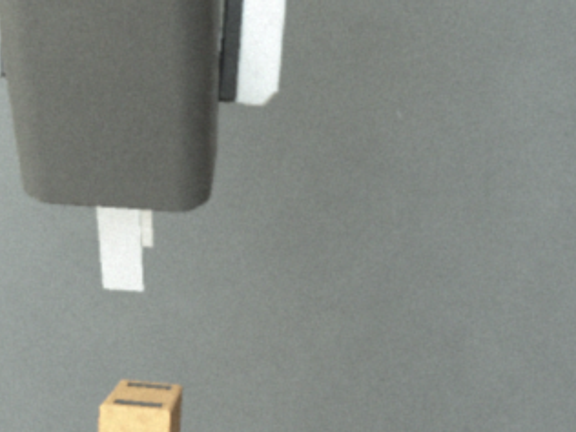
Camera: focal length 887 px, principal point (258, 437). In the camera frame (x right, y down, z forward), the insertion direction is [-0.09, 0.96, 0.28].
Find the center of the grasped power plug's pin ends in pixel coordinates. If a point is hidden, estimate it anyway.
(129, 266)
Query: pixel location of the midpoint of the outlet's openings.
(144, 394)
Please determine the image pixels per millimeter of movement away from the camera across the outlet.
1.4
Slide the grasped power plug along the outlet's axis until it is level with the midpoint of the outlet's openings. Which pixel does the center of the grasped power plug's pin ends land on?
(123, 388)
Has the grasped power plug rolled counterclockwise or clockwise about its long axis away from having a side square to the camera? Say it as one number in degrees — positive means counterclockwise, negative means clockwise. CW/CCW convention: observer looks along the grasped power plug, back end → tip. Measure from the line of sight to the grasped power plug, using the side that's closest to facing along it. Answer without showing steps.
-10
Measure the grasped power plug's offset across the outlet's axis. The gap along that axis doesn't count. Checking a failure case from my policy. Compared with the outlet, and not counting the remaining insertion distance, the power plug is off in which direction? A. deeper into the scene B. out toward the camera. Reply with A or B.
A
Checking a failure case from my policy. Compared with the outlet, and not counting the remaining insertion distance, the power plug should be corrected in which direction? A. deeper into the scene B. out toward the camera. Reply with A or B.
B
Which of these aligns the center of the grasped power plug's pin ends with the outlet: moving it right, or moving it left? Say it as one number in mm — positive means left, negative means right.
-3
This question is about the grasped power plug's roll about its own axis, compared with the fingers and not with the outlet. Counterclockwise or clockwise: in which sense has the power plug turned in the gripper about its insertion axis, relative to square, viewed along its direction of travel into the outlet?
Clockwise
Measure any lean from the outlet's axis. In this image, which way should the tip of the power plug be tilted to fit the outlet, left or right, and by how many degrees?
Left, 5 degrees
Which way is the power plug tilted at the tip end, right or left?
Right
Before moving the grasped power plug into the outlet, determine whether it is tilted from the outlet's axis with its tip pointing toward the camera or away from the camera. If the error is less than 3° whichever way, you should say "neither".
away
